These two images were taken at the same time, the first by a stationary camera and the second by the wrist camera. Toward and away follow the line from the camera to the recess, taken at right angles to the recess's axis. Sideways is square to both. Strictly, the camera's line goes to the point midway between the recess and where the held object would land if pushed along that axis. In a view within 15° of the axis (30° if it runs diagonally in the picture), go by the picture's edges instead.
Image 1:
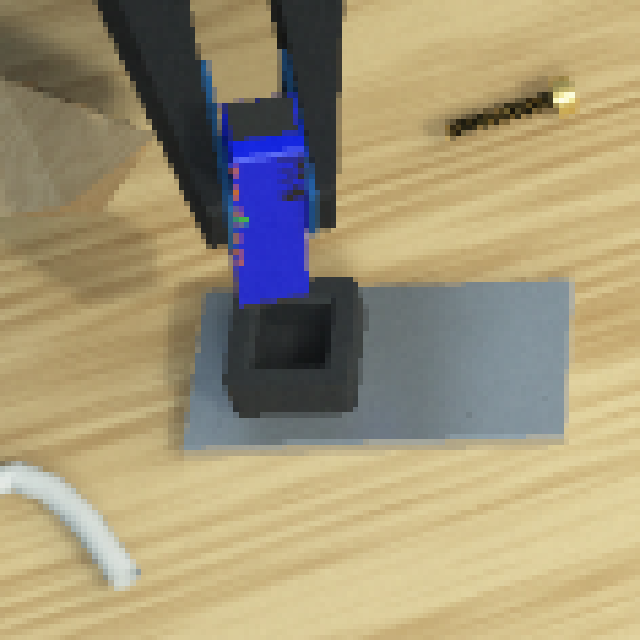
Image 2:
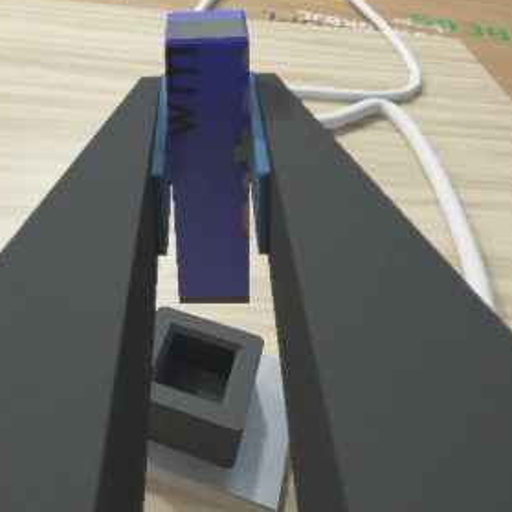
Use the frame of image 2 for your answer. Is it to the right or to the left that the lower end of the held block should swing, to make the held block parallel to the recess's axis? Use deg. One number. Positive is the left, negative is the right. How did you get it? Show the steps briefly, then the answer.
Lower end at (213, 281)
50 mm back along its center line: (207, 66)
If it were straight, that would be at (253, 72)
The difference has a component of 46.3 px to the left
At about 5.64 px/mm, that's 46.3 / 5.64 = 8.2 mm
Its back end leans asin(8.2 / 50) = 9° that way, so its lower end points to the right
=> 9
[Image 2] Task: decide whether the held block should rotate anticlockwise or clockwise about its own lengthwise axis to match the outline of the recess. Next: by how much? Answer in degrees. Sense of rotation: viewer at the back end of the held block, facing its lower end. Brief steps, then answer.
Across its lower end, its midline runs from (183, 281) to (244, 281)
Matched to the recess, that would run from (184, 276) to (243, 286)
So it's rolled about 15° anticlockwise
=> 15° clockwise
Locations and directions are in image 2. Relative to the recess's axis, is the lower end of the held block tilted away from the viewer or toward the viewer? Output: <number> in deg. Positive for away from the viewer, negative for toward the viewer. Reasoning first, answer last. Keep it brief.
If it were straight, the held block would be seen about 47° from end-on
It's seen about 48° from end-on
Its back end leans 48 - 47 = 1° away from the viewer, so its lower end points toward the viewer
=> -1
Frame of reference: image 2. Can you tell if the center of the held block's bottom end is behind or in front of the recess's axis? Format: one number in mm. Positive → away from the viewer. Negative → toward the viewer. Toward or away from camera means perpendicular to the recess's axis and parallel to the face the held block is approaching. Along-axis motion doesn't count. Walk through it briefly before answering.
Image 2: lower end at (213, 281), recess at (197, 362)
Image 1: lower end at (268, 276), recess at (290, 332)
Let g be the gap along the axis, d the offset away from image 2's camera, and s the offset to the right in image 2
s ≈ 0.2 mm
In image 2 it looks 16.3 mm out along the axis: 0.65 g + 0.76 d = 16.3
In image 1 it looks 12.5 mm out along the axis: 0.52 g - 0.82 d + 0.24 s = 12.5
Solving: g = 24.6 mm, d = 0.4 mm
=> 0.4
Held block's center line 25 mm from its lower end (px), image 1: (266, 215)
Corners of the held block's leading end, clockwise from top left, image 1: (233, 256), (294, 246), (304, 297), (242, 308)
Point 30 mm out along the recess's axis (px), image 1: (264, 262)
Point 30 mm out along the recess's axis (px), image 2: (216, 263)
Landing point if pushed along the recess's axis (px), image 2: (198, 361)
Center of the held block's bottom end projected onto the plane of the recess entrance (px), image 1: (289, 333)
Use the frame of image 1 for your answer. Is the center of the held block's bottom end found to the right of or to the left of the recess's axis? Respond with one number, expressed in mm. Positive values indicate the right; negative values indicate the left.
-0.3
